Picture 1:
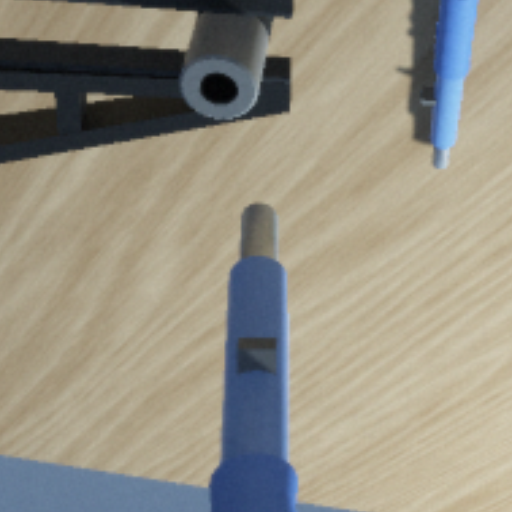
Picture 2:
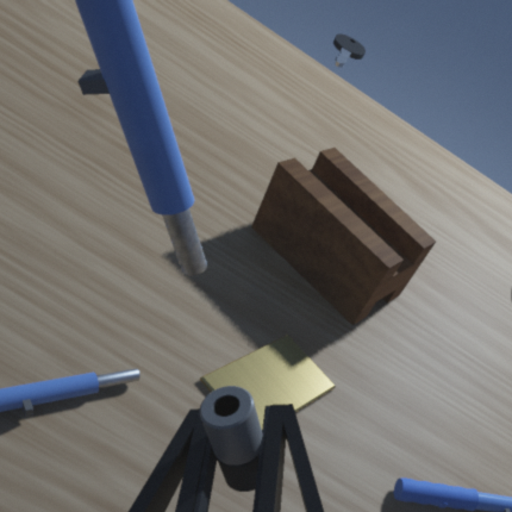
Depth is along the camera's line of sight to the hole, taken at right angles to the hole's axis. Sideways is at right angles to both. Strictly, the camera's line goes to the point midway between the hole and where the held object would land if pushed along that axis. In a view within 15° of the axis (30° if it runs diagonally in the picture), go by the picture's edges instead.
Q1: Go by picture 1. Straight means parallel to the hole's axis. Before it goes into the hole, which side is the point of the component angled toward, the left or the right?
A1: It's angled toward the left.
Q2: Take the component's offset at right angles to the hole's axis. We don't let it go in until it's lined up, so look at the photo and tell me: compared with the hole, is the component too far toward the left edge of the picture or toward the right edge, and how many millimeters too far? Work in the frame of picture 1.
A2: Toward the right edge, 7.3 mm
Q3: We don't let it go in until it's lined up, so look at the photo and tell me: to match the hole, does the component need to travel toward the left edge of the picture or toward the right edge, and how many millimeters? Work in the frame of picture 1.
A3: Toward the left edge, 7.3 mm
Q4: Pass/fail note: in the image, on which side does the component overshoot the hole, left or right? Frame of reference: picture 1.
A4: Right
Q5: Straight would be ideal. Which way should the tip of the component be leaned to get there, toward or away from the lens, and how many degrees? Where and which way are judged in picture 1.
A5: Toward the lens, 4°
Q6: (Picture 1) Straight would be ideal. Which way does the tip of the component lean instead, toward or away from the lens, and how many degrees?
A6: Away from the lens, 4°
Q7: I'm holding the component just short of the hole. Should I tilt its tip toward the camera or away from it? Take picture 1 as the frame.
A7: Toward the camera.
